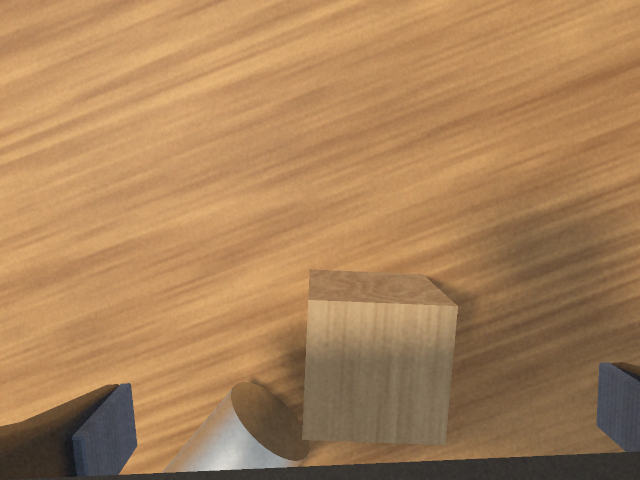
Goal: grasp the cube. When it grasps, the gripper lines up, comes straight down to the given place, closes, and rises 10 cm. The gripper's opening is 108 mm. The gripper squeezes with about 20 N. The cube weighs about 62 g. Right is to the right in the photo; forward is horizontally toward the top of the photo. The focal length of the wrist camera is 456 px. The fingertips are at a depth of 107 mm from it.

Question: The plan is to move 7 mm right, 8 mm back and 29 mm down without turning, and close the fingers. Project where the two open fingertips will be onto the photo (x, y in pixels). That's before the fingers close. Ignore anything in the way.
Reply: (197, 389) and (558, 373)

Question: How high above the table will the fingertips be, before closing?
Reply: 56 mm

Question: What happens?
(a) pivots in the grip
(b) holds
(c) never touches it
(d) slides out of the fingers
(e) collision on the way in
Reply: c

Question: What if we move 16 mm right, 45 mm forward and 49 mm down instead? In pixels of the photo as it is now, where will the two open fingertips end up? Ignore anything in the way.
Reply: (235, 207) and (564, 194)
